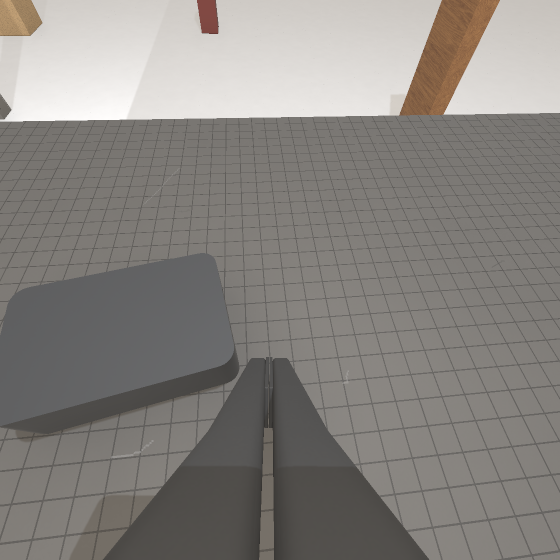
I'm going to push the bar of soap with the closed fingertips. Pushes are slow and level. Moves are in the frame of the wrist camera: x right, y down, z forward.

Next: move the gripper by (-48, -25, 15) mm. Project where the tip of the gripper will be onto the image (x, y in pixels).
(170, 310)

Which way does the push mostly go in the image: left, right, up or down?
left

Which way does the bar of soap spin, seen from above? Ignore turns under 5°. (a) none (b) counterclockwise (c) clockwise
b
